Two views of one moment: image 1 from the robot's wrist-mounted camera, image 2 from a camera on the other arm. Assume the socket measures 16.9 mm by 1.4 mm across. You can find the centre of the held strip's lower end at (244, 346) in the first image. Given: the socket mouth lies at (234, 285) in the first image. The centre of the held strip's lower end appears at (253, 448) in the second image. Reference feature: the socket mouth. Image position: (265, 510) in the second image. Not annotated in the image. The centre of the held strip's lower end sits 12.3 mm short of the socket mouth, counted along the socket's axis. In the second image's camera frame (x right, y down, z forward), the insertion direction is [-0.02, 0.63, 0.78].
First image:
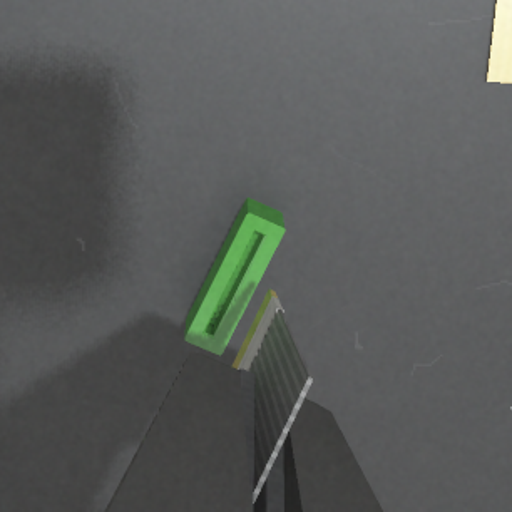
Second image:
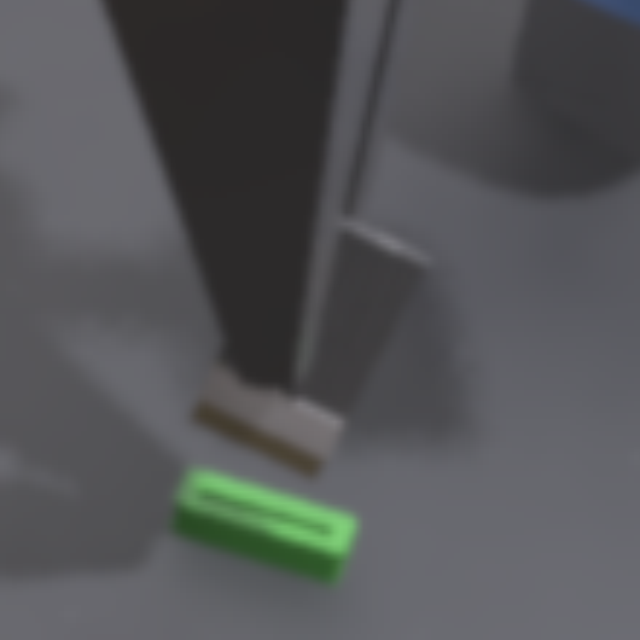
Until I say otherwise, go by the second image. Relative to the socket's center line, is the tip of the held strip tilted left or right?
Left
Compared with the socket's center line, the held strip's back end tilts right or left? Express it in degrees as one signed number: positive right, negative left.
12
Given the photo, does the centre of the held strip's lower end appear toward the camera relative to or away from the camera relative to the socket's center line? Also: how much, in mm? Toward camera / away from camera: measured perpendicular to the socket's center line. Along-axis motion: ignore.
Toward, 2.0 mm
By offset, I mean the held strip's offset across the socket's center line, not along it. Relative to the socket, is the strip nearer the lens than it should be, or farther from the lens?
Nearer
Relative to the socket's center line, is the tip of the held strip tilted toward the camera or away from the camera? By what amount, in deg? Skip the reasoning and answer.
Away, 1°
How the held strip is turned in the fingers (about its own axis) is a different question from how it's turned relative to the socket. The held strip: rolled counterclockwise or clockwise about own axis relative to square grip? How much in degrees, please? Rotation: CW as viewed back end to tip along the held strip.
0°
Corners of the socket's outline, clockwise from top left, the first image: (255, 232), (264, 236), (213, 336), (204, 333)
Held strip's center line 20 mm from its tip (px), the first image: (259, 398)
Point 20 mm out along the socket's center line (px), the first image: (235, 354)
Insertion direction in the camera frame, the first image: [-0.02, -0.22, 0.97]
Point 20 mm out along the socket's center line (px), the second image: (284, 393)
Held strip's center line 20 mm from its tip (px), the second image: (309, 332)
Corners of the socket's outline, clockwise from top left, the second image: (201, 486), (333, 527), (330, 534), (197, 493)
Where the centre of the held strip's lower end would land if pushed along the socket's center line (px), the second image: (242, 518)
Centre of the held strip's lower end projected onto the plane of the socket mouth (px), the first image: (243, 304)
